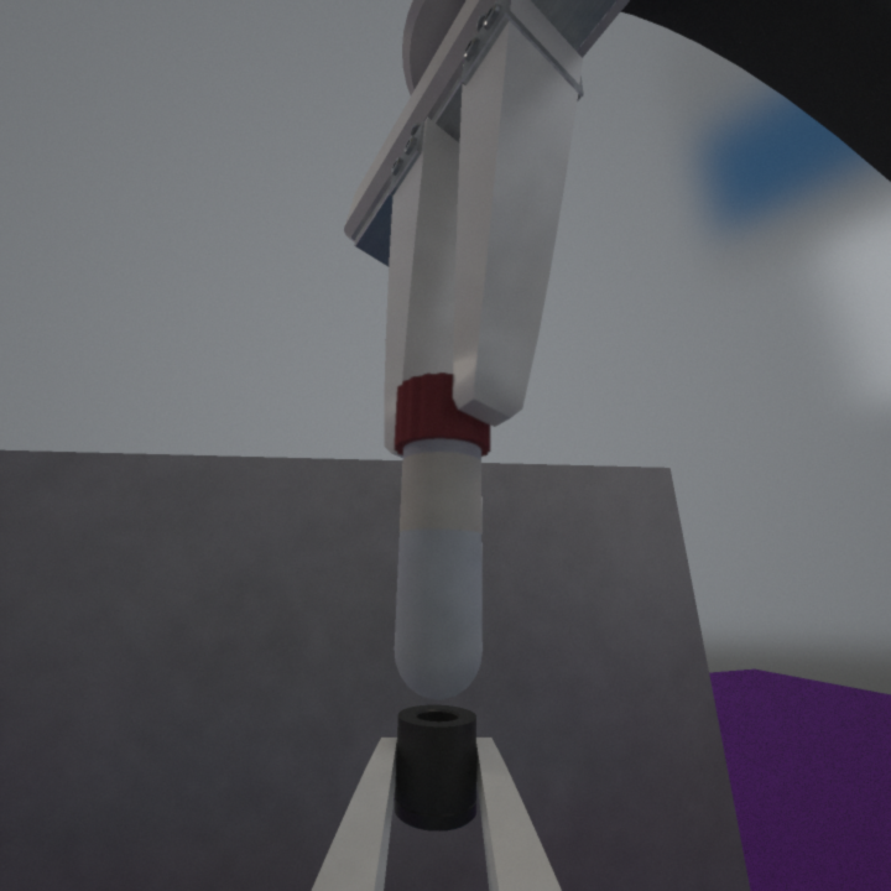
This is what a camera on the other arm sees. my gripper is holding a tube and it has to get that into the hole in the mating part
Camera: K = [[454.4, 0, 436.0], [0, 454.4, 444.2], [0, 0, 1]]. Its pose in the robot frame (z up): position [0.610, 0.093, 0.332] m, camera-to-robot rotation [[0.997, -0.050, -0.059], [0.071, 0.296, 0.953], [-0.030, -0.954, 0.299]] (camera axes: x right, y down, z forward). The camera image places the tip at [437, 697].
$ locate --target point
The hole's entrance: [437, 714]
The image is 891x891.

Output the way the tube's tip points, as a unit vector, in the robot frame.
[-0.05, 0.00, -1.00]
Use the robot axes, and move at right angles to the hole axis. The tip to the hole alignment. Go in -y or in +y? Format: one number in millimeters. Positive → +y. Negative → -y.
+102.2
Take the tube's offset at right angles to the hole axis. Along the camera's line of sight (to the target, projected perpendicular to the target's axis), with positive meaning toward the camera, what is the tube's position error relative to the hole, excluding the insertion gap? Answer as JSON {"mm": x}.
{"mm": 102.5}
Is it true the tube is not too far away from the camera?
Yes
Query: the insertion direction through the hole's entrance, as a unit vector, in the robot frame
[-0.05, 0.01, -1.00]
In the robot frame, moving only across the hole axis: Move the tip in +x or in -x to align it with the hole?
-x
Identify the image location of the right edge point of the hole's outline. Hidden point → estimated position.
[458, 715]
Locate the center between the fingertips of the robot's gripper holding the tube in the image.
[445, 437]
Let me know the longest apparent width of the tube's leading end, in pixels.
18
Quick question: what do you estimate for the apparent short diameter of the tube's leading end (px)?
4
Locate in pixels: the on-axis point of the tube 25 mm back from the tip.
[440, 536]
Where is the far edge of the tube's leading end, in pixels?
[437, 695]
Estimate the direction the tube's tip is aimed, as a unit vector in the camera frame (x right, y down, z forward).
[-0.02, 0.96, -0.29]
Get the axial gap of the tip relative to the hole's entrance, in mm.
27.8
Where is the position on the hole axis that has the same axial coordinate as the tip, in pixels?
[438, 631]
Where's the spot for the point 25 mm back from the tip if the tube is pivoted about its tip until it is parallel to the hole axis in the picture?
[440, 536]
